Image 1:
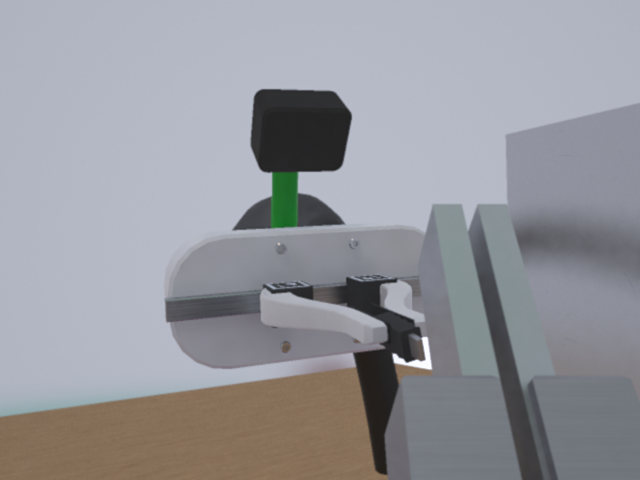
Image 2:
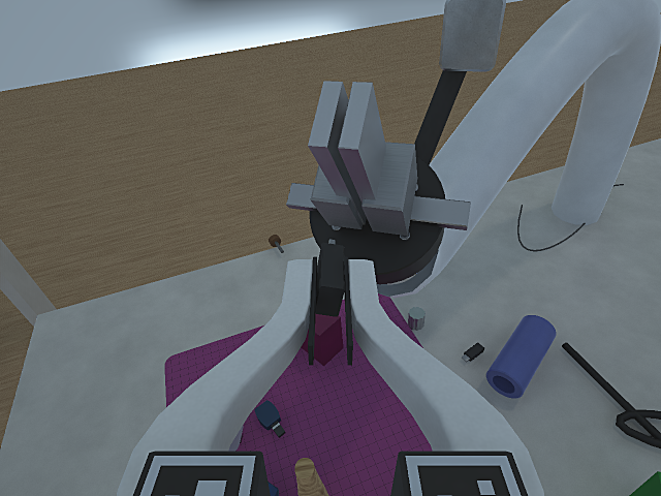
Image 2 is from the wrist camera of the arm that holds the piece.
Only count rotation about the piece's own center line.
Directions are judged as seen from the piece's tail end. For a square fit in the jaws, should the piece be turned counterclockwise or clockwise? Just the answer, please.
Counterclockwise

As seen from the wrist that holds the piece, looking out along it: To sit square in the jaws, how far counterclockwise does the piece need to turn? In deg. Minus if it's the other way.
10

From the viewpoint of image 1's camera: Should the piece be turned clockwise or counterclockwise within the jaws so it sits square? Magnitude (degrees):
Clockwise, 10 deg

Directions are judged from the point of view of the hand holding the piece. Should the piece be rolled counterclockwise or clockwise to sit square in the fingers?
Counterclockwise
